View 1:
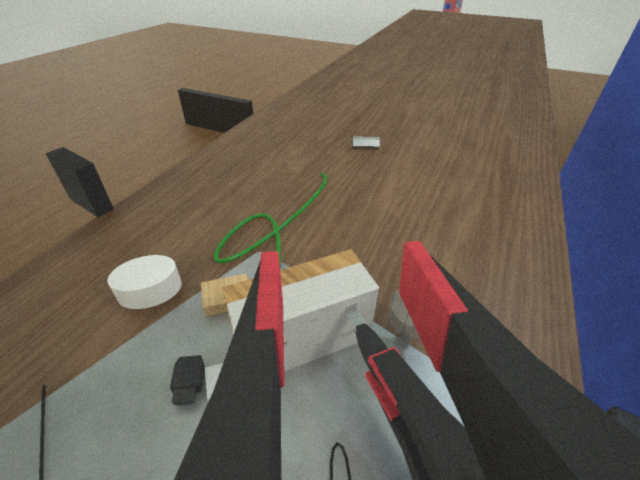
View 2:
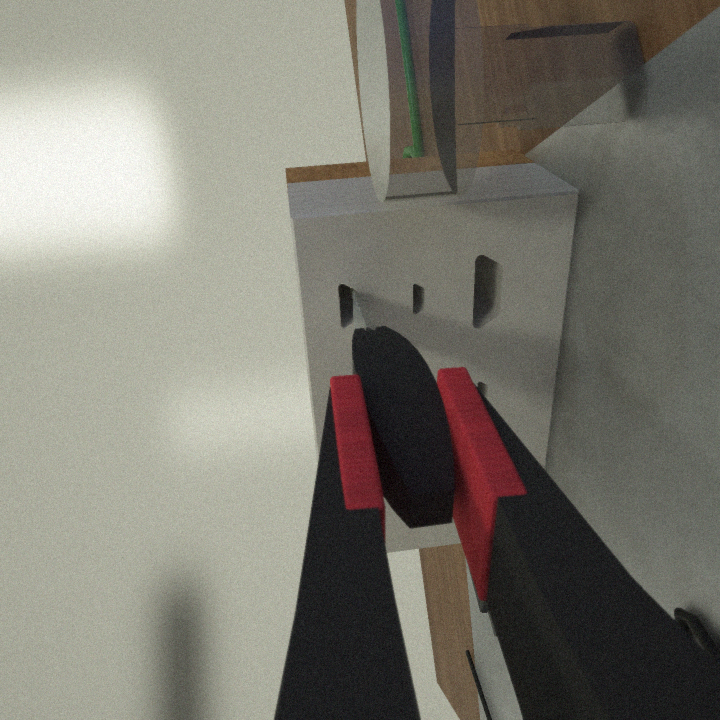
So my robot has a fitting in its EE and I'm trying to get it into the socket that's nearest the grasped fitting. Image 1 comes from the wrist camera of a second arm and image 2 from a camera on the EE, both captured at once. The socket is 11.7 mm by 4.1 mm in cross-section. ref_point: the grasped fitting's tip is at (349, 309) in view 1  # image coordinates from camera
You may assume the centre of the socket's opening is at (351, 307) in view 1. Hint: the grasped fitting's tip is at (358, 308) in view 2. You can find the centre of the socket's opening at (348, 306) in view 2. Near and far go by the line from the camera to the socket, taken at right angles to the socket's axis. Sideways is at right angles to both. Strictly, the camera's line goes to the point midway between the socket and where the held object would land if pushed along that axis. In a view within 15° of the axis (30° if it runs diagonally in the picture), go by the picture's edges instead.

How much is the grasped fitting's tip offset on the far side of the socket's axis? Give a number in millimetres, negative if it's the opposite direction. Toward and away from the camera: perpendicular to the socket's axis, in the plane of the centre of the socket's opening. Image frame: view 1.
+1.8
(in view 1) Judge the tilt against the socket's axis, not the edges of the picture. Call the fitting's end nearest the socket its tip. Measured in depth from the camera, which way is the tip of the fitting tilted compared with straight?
Toward the camera
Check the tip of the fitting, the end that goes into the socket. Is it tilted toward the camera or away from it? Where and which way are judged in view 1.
Toward the camera
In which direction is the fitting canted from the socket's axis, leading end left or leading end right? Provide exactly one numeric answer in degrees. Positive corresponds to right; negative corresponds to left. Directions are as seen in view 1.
+1
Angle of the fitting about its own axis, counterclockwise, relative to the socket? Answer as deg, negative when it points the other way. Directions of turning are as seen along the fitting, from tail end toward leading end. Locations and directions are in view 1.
-2
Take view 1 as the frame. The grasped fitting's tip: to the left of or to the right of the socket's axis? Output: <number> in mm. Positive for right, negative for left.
-1.8
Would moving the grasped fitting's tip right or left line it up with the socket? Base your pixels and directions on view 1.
right
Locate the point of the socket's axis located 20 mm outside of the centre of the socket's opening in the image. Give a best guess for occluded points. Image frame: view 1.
(363, 327)
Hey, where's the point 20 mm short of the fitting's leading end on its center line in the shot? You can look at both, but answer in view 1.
(362, 330)
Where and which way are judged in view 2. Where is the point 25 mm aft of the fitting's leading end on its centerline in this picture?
(377, 360)
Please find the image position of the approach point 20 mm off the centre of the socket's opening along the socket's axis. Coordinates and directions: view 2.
(358, 344)
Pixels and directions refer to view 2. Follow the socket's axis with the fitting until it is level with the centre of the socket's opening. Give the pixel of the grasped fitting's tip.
(358, 308)
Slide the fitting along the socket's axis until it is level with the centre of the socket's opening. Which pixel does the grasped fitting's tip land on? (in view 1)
(349, 309)
